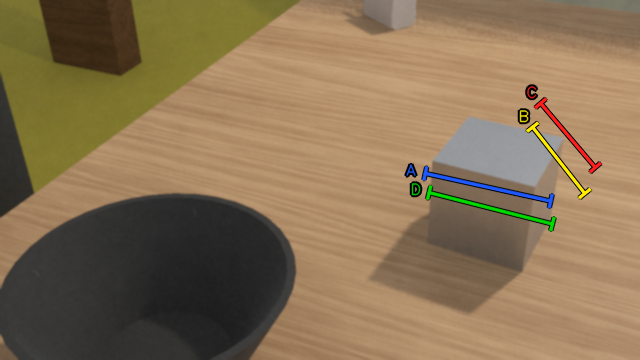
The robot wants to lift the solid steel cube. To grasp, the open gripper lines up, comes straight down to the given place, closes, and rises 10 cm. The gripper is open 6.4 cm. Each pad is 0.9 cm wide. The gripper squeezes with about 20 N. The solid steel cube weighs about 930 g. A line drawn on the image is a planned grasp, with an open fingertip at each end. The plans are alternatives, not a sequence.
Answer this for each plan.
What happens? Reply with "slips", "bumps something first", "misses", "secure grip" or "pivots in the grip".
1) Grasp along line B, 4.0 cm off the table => slips
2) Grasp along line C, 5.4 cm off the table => misses
